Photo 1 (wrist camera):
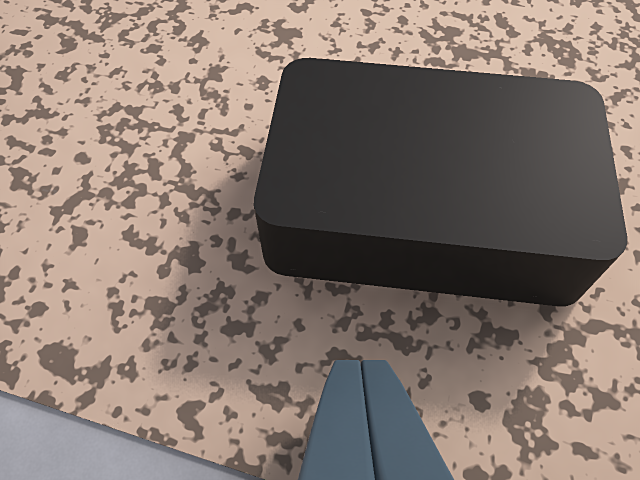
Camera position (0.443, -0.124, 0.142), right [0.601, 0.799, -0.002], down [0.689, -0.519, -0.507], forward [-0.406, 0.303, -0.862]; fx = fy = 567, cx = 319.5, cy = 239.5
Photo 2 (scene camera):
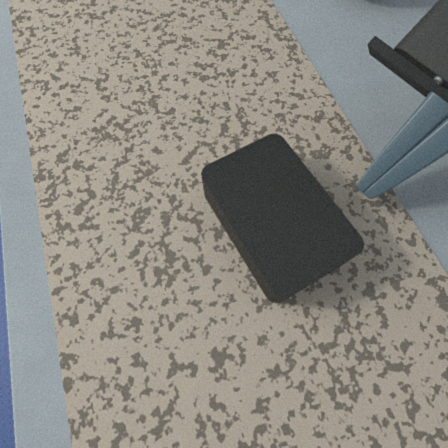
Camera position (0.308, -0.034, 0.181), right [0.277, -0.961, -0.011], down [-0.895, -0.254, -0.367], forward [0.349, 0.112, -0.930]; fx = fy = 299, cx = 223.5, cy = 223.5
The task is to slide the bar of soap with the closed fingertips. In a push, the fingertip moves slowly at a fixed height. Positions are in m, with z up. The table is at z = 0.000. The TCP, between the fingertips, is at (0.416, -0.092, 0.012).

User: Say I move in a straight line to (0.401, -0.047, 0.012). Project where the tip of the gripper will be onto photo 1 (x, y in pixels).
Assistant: (457, 226)

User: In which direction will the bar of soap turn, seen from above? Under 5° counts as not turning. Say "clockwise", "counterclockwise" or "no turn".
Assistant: counterclockwise
